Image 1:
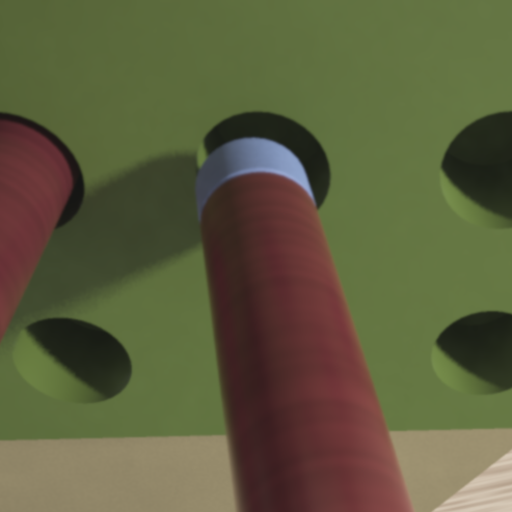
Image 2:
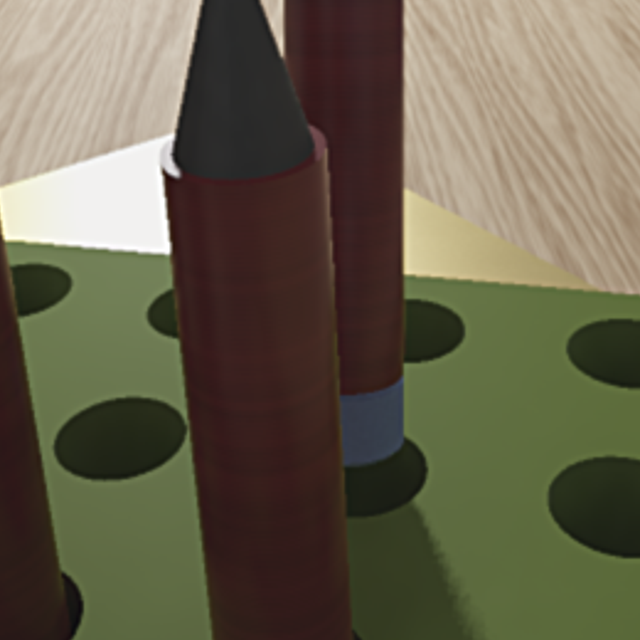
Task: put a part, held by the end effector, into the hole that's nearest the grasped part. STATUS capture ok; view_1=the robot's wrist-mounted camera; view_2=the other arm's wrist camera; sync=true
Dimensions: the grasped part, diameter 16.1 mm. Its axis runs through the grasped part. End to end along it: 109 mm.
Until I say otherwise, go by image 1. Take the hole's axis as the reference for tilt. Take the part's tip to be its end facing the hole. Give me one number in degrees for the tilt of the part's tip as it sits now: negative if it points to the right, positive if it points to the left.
+11°
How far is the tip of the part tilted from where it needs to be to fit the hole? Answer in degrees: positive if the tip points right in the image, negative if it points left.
-11°
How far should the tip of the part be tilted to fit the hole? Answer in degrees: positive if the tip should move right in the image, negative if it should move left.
+11°
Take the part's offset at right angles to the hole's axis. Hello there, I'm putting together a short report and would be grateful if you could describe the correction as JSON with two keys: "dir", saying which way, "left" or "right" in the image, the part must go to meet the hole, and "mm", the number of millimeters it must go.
{"dir": "right", "mm": 1.5}
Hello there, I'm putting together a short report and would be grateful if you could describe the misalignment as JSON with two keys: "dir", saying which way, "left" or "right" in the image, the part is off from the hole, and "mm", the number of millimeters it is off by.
{"dir": "left", "mm": 1.5}
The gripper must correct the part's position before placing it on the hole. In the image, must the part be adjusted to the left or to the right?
To the right
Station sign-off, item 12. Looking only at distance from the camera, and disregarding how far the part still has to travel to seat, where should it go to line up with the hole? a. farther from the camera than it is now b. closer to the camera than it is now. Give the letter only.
a
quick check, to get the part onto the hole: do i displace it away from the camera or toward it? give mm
away from the camera, 0.7 mm
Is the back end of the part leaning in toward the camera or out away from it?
toward
